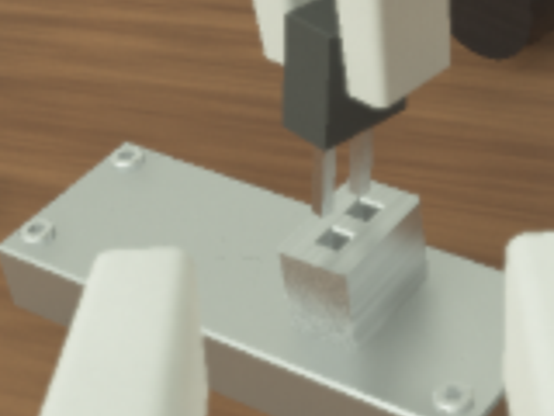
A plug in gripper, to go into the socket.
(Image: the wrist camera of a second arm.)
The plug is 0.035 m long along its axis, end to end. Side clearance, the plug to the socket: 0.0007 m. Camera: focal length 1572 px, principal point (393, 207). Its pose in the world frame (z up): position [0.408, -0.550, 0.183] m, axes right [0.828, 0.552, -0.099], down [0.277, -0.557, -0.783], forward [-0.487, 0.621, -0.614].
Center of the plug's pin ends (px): (340, 201)
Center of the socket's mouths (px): (349, 223)
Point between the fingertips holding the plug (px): (356, 57)
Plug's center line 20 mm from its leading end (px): (346, 91)
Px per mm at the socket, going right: 6.4
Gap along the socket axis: 5 mm
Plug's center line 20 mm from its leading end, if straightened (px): (324, 94)
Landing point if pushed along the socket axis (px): (344, 225)
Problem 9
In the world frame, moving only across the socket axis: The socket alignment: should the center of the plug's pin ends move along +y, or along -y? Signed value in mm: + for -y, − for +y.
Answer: -1
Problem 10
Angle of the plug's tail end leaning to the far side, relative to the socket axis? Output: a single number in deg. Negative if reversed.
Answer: +1
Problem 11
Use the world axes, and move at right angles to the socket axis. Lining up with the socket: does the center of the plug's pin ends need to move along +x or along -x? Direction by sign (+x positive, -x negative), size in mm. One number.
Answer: +1
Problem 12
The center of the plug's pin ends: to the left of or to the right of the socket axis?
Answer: Left
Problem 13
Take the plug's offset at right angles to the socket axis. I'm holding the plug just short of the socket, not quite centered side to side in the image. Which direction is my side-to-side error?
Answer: Leftward.
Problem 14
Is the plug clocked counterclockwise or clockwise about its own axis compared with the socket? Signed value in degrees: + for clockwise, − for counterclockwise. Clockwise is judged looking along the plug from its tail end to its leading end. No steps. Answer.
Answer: +10
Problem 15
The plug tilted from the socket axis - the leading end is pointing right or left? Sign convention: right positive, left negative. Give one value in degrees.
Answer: -9
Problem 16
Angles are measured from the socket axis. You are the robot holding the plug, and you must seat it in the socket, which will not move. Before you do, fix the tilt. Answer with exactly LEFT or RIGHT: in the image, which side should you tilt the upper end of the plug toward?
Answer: LEFT
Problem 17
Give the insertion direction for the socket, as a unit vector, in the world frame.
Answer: [0.00, 0.00, -1.00]
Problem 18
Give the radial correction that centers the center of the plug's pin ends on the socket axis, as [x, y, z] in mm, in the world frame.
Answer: [0.5, 0.6, 0.0]
